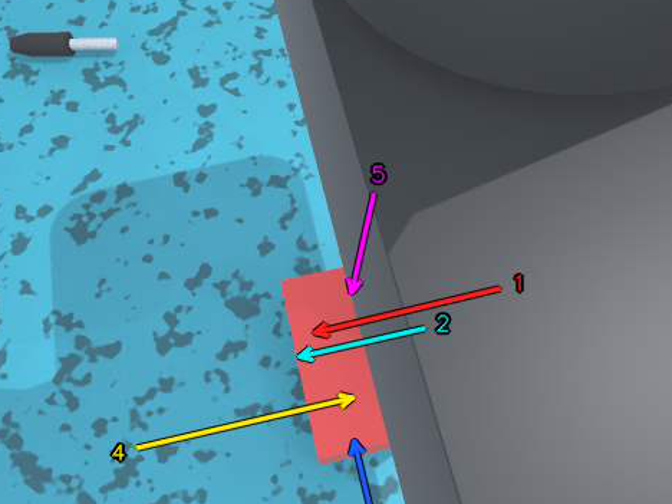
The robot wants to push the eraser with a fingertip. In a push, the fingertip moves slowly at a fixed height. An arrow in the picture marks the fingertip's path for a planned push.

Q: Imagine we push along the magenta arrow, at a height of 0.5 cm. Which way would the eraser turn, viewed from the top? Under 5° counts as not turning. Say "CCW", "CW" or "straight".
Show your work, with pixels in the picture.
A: The push goes from (373, 194) to (351, 292).
In the picture, it goes mostly down.
The center of mass is at (335, 362).
The push's line passes through the center of mass.
Pushing down, through the center of mass, slides it with almost no turn.
Answer: straight
